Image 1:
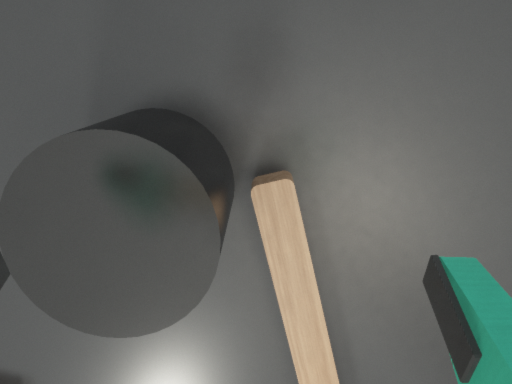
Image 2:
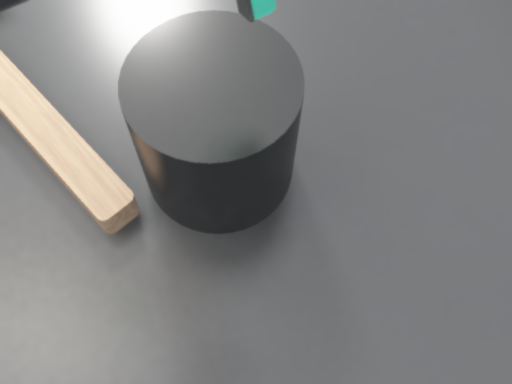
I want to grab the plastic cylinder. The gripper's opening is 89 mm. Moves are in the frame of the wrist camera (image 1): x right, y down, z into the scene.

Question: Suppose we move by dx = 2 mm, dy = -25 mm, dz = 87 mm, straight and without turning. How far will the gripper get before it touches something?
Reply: About 40 mm

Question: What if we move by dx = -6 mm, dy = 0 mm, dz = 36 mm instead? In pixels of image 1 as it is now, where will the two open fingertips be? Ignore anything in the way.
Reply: (55, 241) and (358, 246)

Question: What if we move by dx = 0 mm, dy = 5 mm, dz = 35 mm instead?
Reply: (72, 259) and (379, 264)
